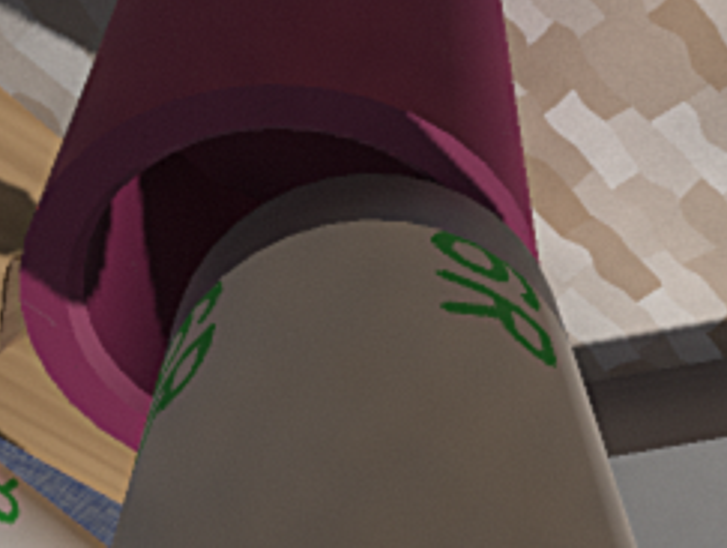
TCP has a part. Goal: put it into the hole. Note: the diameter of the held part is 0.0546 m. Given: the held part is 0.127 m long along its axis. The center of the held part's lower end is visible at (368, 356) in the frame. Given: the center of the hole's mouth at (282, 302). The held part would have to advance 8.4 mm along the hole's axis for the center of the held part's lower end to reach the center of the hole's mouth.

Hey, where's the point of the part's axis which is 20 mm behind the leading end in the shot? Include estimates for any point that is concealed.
(370, 440)
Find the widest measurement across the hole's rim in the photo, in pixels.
401
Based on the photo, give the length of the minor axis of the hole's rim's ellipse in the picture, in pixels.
307
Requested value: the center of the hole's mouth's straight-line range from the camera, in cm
19.7 cm
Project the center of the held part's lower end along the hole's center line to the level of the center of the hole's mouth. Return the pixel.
(369, 311)
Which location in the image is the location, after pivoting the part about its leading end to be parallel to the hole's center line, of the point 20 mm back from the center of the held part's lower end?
(365, 479)
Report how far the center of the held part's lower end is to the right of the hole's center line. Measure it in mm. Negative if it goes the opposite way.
12.7
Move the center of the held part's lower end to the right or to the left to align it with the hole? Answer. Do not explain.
Left
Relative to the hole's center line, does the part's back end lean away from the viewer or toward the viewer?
Toward
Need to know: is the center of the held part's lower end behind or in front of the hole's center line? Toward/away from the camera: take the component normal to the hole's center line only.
Behind
